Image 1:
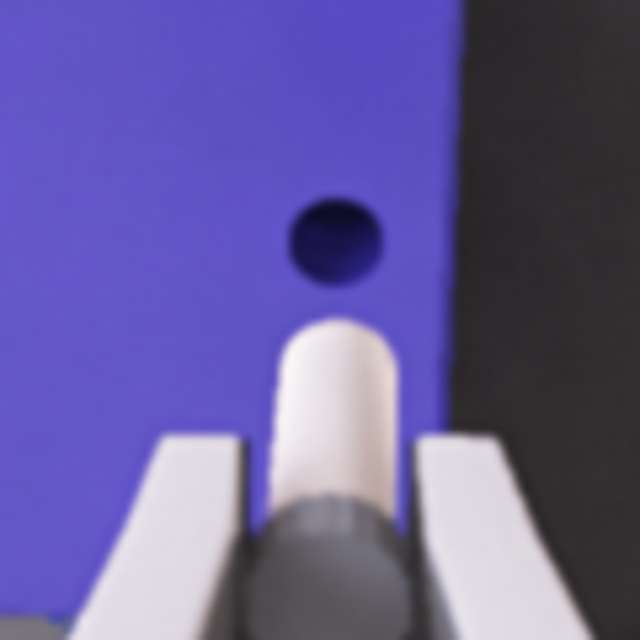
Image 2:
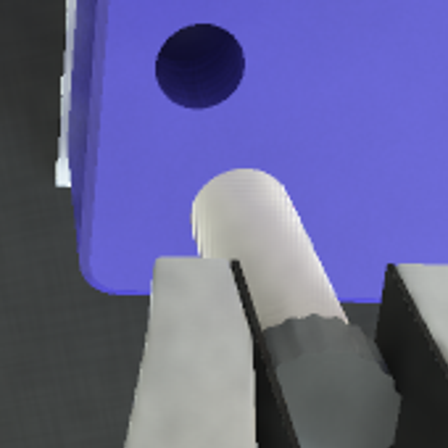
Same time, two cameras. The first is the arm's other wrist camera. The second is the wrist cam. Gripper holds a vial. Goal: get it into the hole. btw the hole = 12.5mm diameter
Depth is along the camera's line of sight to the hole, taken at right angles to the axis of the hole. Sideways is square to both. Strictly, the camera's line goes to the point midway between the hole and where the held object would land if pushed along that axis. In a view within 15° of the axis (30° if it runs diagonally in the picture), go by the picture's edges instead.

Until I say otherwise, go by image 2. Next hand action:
Shift the vial 1.2 mm right and 2.8 mm to the near side. Then slide it straight in.
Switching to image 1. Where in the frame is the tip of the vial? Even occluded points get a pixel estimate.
[338, 368]
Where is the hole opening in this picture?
[336, 242]
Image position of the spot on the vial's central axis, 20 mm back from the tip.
[334, 455]
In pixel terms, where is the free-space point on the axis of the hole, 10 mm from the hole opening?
[336, 273]
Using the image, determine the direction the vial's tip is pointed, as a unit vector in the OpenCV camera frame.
[0.06, -0.40, 0.91]
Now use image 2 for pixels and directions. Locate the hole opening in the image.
[200, 66]
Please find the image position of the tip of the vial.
[239, 212]
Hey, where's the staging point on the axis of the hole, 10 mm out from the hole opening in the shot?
[208, 90]
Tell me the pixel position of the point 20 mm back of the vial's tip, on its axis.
[269, 287]
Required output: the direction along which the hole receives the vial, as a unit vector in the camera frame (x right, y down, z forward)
[0.03, -0.47, 0.88]
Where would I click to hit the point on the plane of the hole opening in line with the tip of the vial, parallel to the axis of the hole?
[198, 87]
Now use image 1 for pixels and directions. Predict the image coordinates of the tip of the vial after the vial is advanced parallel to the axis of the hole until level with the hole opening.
[336, 220]
